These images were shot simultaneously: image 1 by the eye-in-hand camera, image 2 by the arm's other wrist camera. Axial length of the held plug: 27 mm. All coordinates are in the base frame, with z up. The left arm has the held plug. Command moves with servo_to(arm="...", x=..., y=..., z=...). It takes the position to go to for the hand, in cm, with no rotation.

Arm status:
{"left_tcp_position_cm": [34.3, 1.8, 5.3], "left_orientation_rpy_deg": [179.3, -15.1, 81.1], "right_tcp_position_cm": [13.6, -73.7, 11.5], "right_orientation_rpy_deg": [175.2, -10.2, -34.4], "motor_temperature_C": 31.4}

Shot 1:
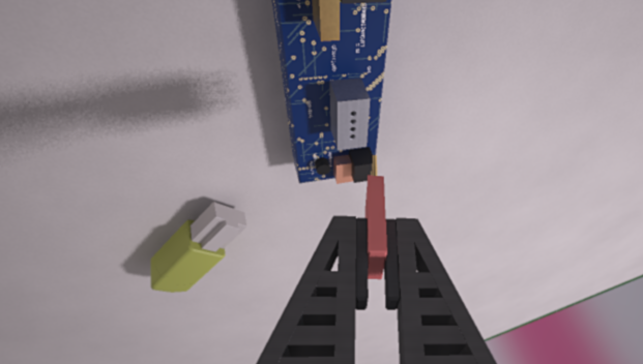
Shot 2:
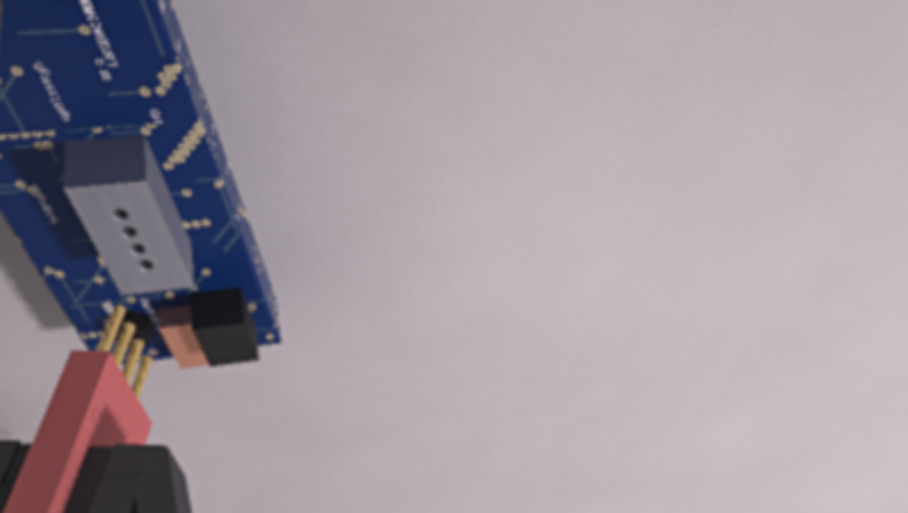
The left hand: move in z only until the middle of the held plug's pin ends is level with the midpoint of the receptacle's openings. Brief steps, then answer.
Now at [34.3, 1.8, 5.3]
Move by [0.0, 0.0, -1.7]
x: 34.3 + 0.0 = 34.3
y: 1.8 + 0.0 = 1.8
z: 5.3 - 1.7 = 3.6
So: servo_to(arm="left", x=34.3, y=1.8, z=3.6)

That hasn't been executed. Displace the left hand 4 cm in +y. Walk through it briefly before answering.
Now at [34.3, 1.8, 5.3]
Move by [0.0, 4.0, 0.0]
x: 34.3 + 0.0 = 34.3
y: 1.8 + 4.0 = 5.8
z: 5.3 + 0.0 = 5.3
So: servo_to(arm="left", x=34.3, y=5.8, z=5.3)

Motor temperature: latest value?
31.4 C
